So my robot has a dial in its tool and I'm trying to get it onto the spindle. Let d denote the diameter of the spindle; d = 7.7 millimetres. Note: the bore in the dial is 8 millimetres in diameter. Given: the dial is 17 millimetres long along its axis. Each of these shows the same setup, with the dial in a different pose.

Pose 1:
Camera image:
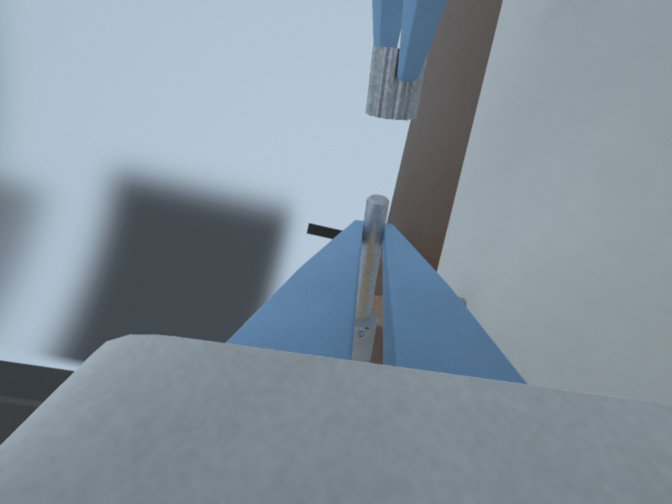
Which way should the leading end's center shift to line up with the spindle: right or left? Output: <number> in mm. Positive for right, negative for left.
0.1

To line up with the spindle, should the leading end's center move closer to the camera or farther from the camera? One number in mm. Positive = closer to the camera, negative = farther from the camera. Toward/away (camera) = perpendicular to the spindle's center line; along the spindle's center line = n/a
0.1

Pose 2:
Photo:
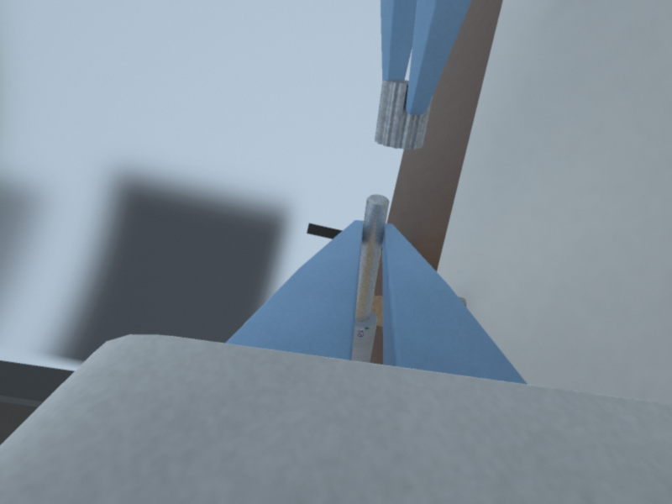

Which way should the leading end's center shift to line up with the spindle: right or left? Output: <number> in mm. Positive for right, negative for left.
-3.6

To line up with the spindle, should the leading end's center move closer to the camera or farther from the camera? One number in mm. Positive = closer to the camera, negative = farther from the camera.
1.7

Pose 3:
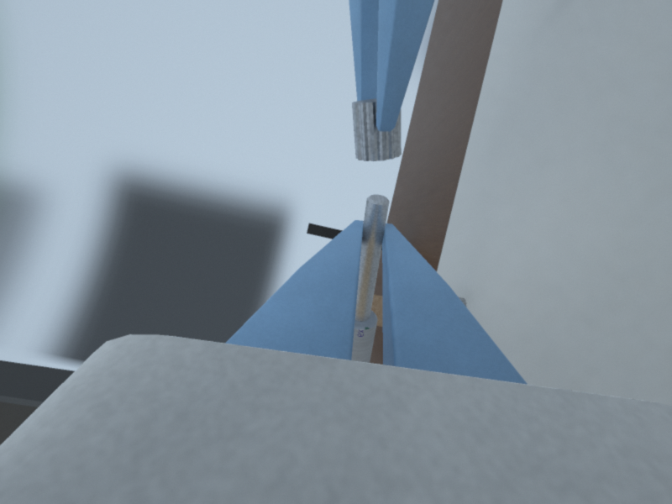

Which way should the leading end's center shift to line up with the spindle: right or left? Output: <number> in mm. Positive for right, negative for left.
2.0

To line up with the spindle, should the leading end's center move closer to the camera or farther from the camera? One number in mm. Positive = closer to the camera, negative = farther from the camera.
5.2

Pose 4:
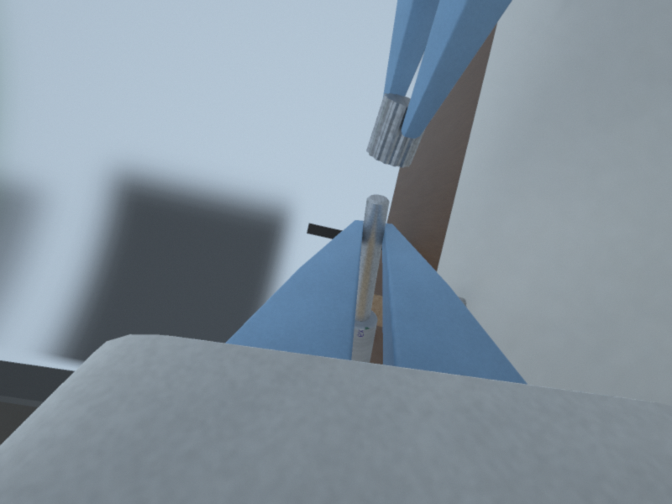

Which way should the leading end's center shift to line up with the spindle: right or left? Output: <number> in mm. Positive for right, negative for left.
-1.2

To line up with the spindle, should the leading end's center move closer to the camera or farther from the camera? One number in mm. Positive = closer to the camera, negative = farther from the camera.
2.0

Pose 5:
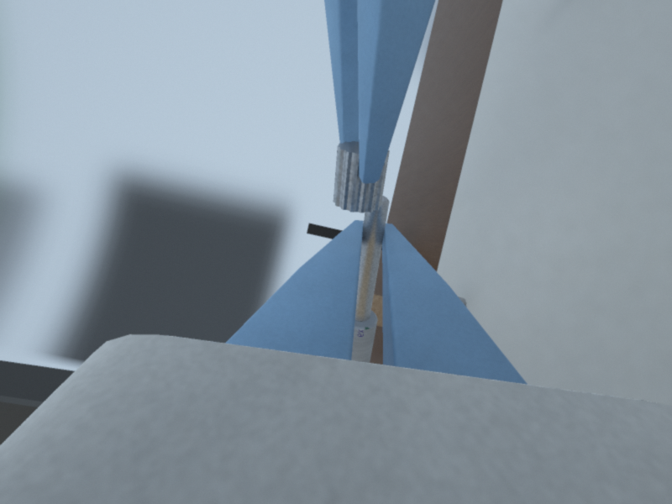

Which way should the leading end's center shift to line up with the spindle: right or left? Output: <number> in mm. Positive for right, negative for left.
6.6

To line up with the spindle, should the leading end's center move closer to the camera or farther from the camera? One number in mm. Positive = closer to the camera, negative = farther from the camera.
-9.5

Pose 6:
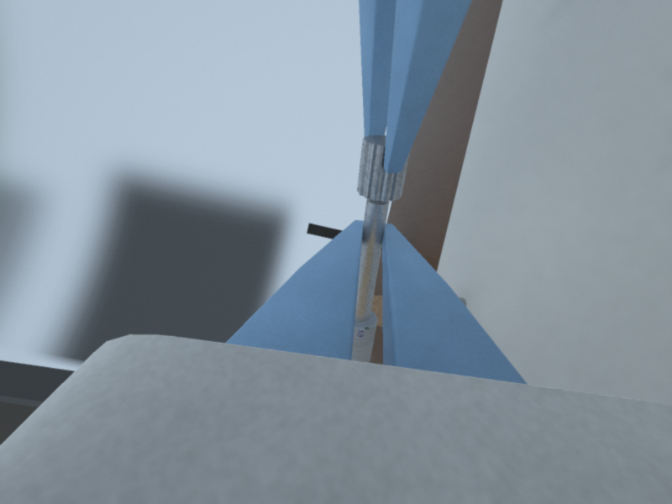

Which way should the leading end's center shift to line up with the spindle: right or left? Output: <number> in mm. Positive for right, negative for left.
0.0

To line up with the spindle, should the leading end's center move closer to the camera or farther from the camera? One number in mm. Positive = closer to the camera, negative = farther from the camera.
0.0

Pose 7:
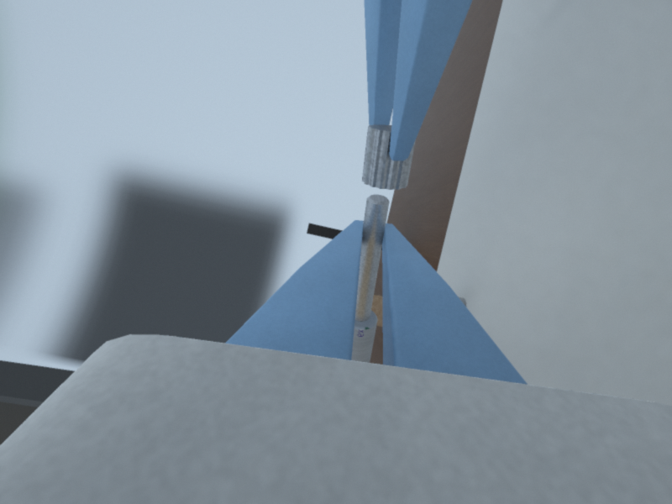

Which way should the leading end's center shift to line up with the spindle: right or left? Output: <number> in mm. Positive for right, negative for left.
-1.2

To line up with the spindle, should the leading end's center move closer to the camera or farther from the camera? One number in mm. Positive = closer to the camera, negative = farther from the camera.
0.3

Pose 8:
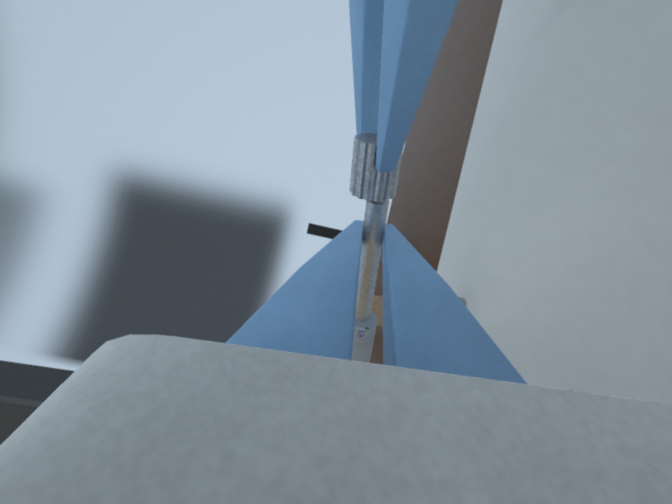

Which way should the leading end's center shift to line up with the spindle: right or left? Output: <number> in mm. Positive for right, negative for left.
2.2

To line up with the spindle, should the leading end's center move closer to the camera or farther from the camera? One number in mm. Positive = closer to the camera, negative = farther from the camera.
-3.4
